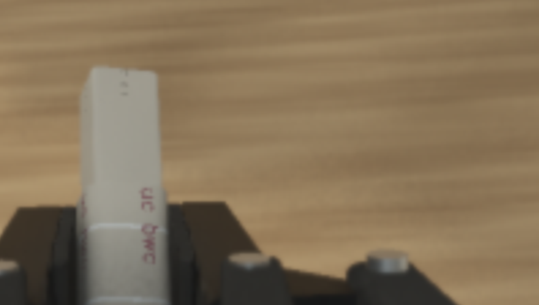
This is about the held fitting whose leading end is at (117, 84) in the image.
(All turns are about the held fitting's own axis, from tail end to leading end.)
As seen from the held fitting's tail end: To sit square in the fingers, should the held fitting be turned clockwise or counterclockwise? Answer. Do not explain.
Counterclockwise
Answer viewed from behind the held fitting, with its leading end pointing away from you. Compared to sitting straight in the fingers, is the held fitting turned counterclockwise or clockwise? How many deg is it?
Clockwise, 14°
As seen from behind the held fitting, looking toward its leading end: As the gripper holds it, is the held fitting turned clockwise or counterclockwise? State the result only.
Clockwise
